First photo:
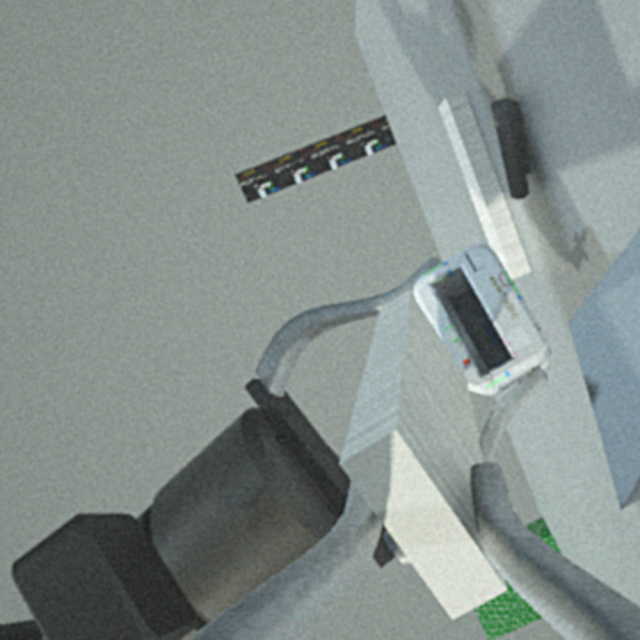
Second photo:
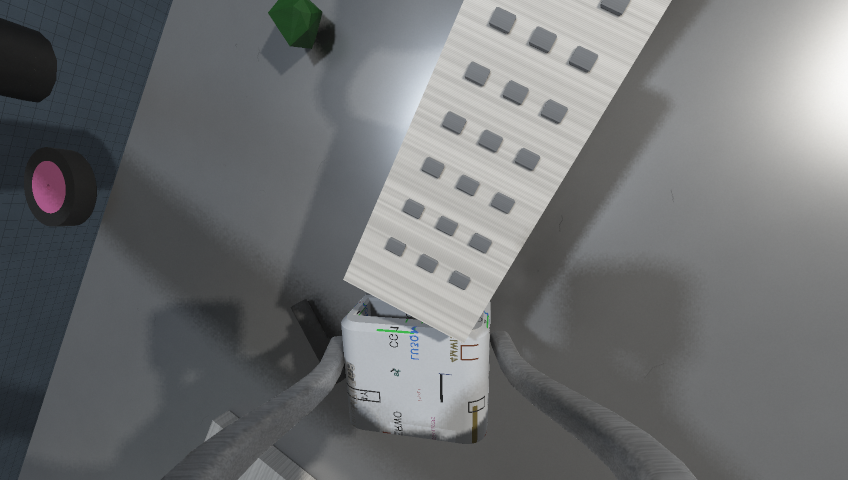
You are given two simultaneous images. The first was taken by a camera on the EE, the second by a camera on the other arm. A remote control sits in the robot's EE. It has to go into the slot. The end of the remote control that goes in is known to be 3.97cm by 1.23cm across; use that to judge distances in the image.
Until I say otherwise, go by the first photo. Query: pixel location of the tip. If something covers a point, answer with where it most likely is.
x=424, y=343

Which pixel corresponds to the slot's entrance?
x=470, y=319

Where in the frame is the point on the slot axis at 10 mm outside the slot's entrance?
x=466, y=315

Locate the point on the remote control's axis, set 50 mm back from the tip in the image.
x=424, y=393

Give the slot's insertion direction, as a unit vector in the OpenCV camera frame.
[0.21, 0.18, 0.96]

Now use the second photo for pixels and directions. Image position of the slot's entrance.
x=417, y=309

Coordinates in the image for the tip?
x=407, y=302

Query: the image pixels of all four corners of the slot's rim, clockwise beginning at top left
x=369, y=298, x=475, y=304, x=472, y=322, x=356, y=313

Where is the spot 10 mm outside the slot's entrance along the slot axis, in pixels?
x=416, y=283

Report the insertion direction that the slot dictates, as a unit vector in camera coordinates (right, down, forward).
[0.03, 0.97, 0.25]

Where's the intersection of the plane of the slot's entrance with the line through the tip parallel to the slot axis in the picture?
x=408, y=334

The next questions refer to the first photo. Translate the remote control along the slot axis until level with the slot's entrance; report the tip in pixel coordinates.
x=431, y=346

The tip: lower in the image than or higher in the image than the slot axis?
Lower

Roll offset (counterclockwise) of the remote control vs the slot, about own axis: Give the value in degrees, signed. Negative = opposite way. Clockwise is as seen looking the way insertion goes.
1.1

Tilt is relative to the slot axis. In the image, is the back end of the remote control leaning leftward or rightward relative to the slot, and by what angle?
Rightward, 12.1°

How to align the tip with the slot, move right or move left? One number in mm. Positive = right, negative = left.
15.3

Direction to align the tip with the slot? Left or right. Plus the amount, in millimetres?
Right, 15.3 mm

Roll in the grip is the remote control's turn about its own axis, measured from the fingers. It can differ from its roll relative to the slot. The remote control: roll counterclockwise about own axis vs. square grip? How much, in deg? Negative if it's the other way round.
31.3

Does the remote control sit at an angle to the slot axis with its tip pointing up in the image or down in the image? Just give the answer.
Up

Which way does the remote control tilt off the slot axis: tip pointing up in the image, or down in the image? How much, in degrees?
Up, 24.0°
